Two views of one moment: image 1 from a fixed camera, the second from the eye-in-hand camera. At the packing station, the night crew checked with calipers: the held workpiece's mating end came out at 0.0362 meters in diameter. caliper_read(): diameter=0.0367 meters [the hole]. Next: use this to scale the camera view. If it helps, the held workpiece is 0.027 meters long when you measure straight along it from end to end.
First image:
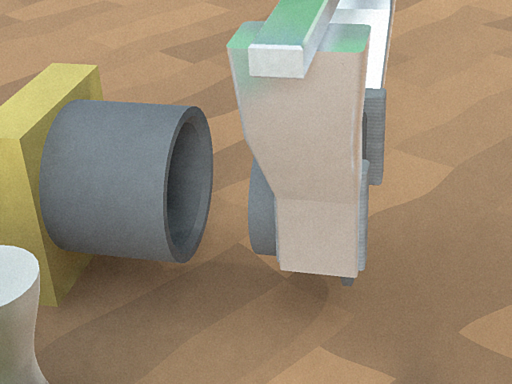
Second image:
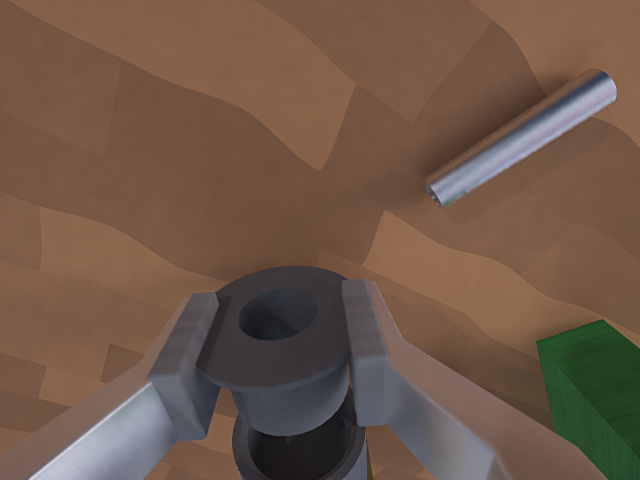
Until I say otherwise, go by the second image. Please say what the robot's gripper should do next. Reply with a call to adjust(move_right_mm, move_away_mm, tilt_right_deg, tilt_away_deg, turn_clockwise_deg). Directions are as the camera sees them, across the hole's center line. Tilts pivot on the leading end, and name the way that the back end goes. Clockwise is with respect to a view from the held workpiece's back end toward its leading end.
adjust(-0.2, 0.1, 0, 0, 0)
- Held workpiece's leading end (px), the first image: (263, 191)
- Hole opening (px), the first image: (190, 185)
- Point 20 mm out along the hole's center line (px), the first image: (256, 190)
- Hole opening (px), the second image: (298, 422)
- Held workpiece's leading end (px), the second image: (291, 379)
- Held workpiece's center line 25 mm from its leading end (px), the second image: (279, 318)
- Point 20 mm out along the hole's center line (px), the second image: (291, 383)
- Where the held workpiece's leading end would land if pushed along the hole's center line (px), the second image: (299, 422)
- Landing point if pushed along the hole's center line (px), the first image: (190, 185)
